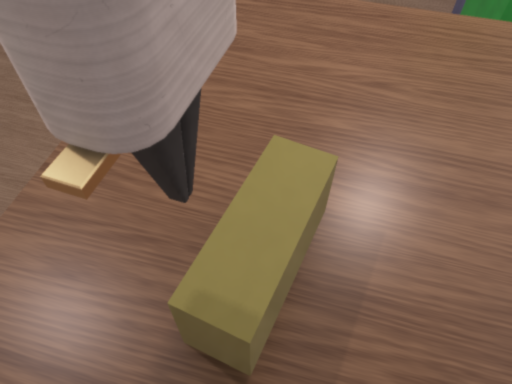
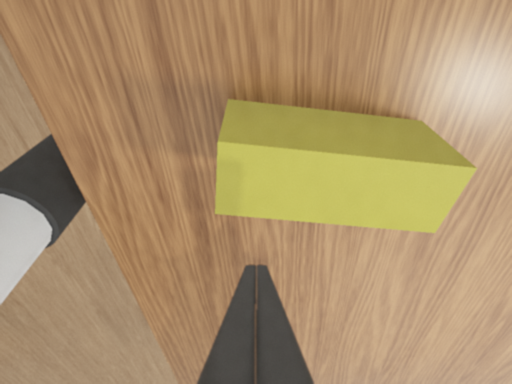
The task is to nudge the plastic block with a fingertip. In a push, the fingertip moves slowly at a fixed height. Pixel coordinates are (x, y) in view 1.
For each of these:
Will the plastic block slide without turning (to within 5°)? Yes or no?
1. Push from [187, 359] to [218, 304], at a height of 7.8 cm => Yes
